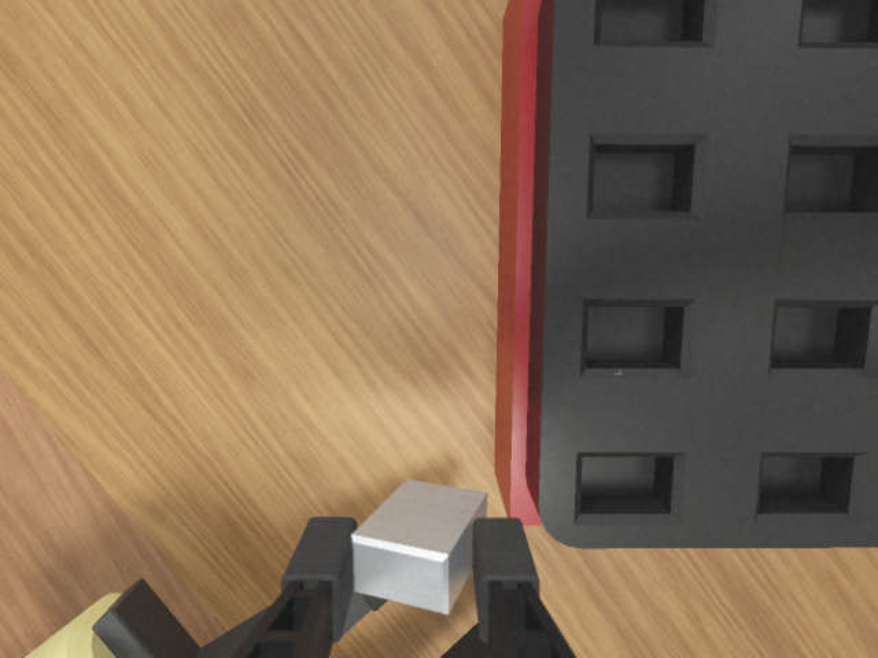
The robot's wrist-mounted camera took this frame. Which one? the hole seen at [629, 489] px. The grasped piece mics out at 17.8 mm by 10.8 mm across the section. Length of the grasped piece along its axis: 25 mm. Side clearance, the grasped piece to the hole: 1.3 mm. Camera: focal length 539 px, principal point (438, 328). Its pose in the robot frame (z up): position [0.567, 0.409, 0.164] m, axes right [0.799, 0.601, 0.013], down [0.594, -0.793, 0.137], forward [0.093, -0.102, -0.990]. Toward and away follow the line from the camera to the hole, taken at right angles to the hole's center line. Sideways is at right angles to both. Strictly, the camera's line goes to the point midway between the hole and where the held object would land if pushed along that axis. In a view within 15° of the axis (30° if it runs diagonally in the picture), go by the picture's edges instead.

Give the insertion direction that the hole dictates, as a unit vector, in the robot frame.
[0.00, 0.00, -1.00]
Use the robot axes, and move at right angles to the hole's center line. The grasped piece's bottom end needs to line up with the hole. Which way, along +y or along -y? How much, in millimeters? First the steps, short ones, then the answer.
Move right ≈ 37.6 mm, along [0.48, 0.88, 0.00]
Move to the far side ≈ 14.9 mm, along [0.88, -0.48, 0.00]
y: 37.6 × 0.88 + 14.9 × -0.48 = 25.9 mm
So: 25.9 mm +y
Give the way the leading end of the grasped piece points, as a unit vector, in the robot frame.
[0.28, 0.23, -0.93]
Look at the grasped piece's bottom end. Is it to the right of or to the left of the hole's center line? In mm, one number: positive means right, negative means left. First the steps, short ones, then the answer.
Leading end at (447, 508), hole at (629, 489)
Gap along the axis ≈ 4.7 mm
Pushed straight in, it lands at (446, 497)
Its miss has a component of 170.8 px left
Scale that way ≈ 4.54 px/mm
Offset = 170.8 / 4.54 = 37.6 mm
So: -37.6
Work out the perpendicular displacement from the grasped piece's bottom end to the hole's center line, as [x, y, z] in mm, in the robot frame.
[31.2, 25.7, 0.0]
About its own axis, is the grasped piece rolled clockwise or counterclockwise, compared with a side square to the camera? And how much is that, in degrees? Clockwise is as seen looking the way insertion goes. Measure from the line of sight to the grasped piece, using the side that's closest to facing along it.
33 degrees counterclockwise
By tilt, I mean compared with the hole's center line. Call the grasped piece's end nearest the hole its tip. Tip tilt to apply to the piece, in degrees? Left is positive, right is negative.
+20°
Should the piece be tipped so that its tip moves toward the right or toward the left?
Its tip should move toward the left.
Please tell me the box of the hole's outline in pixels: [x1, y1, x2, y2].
[582, 460, 677, 517]
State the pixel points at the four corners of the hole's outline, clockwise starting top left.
(584, 460), (677, 460), (673, 517), (582, 517)
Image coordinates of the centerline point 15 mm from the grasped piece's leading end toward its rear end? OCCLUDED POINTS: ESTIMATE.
(420, 544)
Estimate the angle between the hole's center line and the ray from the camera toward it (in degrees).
31
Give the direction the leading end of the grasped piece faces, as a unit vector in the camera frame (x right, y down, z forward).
[0.35, -0.15, 0.93]
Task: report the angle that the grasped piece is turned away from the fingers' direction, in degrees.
21
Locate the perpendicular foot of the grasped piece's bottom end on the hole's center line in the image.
(637, 498)
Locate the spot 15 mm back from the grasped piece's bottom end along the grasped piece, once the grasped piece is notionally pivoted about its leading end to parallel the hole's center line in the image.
(449, 546)
